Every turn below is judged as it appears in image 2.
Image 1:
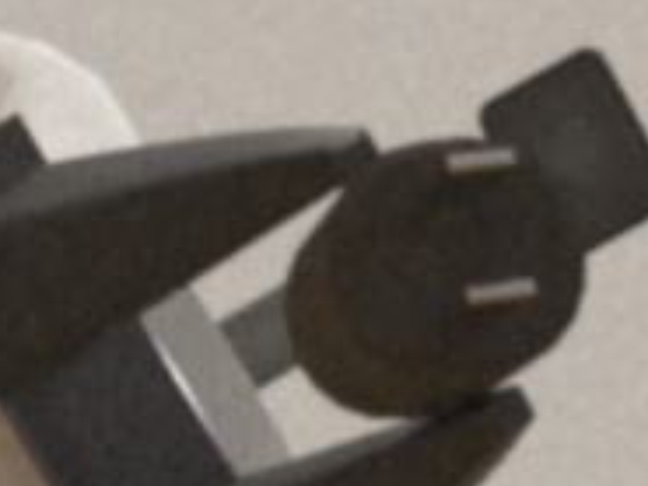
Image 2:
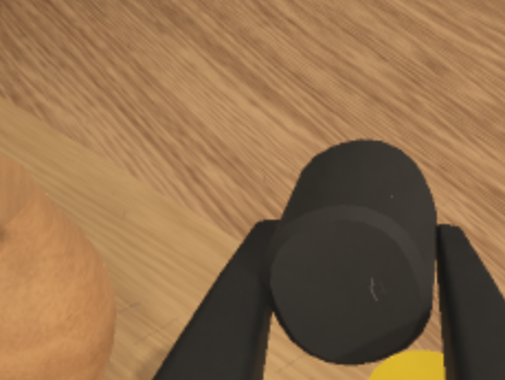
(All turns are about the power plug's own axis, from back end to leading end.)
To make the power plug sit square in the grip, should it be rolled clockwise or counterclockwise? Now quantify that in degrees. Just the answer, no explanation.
24° clockwise
